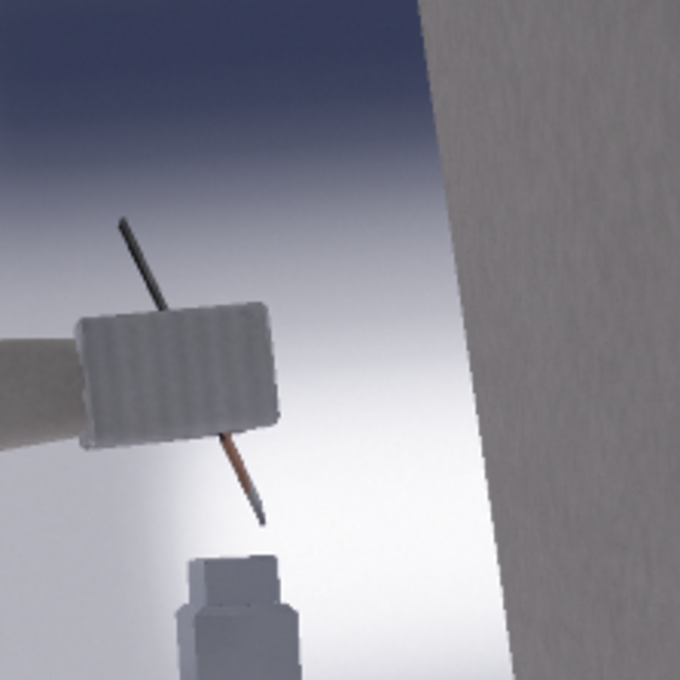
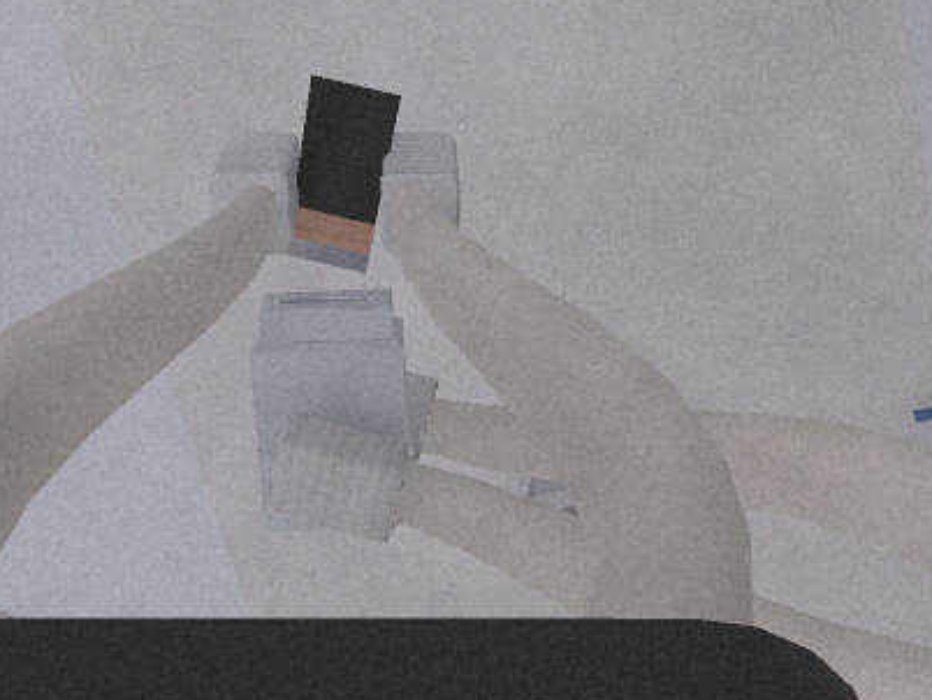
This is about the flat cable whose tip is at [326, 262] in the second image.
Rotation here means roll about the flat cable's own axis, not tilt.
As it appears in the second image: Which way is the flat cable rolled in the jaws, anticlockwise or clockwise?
clockwise

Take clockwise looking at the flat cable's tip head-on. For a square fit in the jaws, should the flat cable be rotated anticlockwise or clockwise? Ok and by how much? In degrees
10° clockwise
